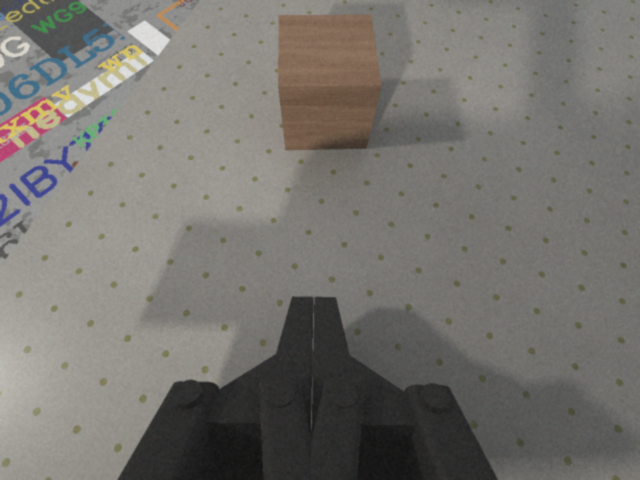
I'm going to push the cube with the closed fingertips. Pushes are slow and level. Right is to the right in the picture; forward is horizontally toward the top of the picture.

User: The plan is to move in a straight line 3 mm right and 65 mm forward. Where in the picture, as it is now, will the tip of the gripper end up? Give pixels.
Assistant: (323, 120)

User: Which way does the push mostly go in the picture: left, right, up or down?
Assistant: up

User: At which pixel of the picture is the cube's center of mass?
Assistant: (325, 86)

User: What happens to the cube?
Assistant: It slides along with almost no turn.

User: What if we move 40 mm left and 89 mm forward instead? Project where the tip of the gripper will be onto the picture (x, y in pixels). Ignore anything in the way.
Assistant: (197, 64)

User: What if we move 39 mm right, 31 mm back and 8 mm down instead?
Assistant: (475, 468)

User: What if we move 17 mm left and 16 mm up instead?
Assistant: (232, 317)

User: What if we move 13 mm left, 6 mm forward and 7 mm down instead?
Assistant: (266, 312)

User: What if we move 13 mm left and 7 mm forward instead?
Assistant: (261, 300)
